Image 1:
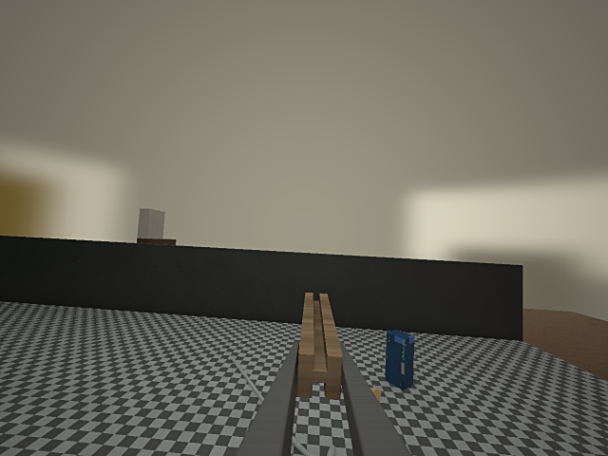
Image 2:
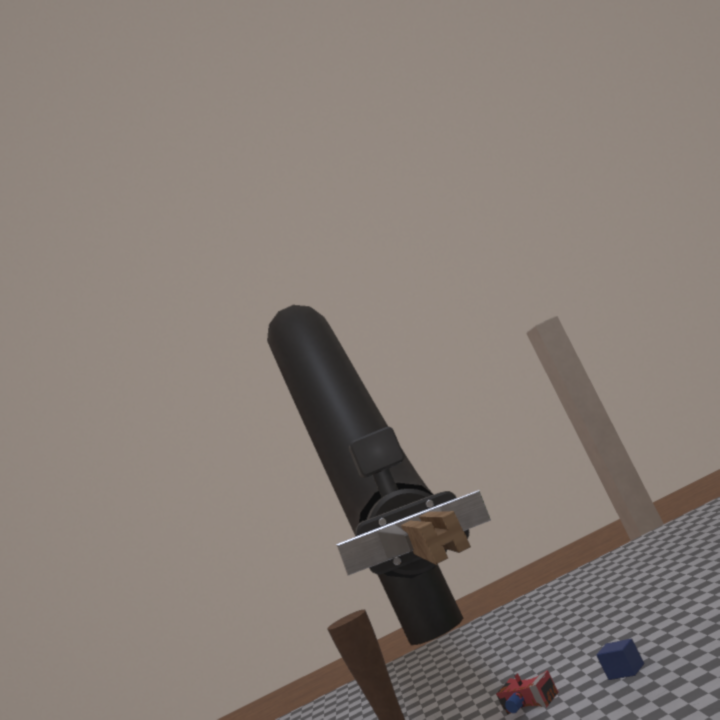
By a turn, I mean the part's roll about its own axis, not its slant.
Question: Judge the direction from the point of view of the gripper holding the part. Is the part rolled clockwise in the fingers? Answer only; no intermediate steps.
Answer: yes
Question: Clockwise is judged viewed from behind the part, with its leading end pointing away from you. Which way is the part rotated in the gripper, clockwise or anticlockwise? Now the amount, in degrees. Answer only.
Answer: clockwise, 5°
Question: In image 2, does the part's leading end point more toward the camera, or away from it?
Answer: toward
